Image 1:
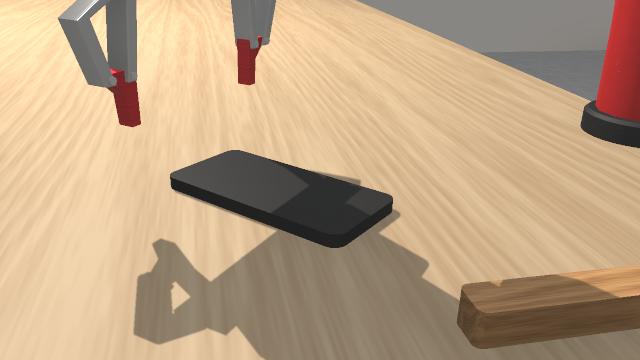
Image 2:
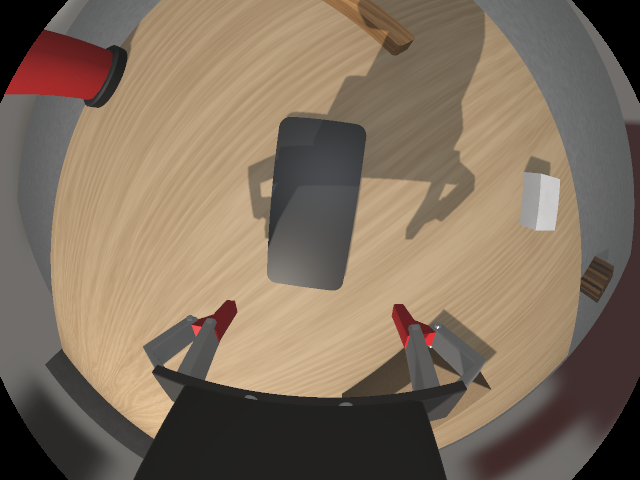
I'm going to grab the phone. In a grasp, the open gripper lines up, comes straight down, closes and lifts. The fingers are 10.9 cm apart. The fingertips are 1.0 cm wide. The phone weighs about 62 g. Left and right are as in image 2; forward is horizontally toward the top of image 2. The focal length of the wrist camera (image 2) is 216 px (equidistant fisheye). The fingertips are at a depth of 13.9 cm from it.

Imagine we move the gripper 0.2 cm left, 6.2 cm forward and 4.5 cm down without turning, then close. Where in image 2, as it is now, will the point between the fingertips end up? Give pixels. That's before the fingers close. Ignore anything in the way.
(313, 207)

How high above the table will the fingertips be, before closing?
1.0 cm

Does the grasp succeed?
No
